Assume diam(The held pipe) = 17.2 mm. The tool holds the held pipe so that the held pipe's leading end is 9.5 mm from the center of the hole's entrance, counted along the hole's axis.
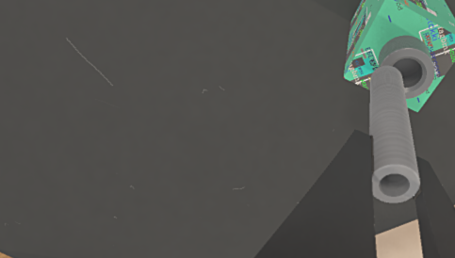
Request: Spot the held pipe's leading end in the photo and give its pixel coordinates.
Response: (386, 80)
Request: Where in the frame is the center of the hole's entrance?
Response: (406, 75)
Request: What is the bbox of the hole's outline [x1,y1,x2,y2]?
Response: [390, 59, 423, 89]
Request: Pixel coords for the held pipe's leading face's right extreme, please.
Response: (402, 78)
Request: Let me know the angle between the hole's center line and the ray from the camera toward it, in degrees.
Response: 27.8 degrees
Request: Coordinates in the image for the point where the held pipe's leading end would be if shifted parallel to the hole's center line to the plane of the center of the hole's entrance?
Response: (385, 72)
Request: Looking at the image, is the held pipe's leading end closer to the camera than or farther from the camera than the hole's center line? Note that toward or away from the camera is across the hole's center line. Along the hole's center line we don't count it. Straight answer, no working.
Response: closer
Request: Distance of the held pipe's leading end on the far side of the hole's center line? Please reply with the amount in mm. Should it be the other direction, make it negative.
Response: -3
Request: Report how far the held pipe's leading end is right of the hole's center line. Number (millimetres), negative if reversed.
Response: -11
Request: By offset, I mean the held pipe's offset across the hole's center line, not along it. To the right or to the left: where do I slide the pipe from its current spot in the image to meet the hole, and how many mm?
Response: To the right, 11 mm
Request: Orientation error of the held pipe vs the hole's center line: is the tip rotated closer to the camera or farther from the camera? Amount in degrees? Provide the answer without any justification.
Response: farther, 3.8 degrees
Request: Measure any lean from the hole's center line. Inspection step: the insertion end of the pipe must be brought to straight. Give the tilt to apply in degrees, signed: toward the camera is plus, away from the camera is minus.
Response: 3.8°
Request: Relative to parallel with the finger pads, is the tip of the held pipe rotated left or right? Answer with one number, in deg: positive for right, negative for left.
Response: 0.0
